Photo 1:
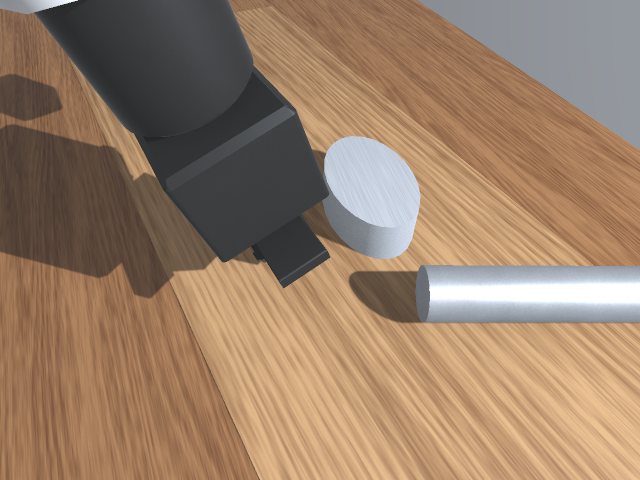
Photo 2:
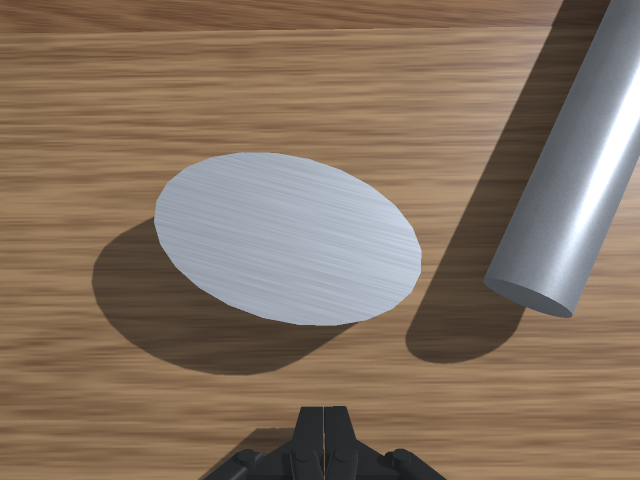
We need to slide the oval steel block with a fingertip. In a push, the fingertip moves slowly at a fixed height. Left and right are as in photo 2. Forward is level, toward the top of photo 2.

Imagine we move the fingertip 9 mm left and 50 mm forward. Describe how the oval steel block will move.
It slides along with almost no turn.

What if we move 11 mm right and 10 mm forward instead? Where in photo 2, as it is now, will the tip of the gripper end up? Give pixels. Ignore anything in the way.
[356, 406]

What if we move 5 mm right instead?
[339, 437]

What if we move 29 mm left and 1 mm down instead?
[237, 436]

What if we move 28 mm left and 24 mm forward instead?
[240, 361]

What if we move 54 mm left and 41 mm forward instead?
[166, 310]

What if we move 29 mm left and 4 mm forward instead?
[235, 424]
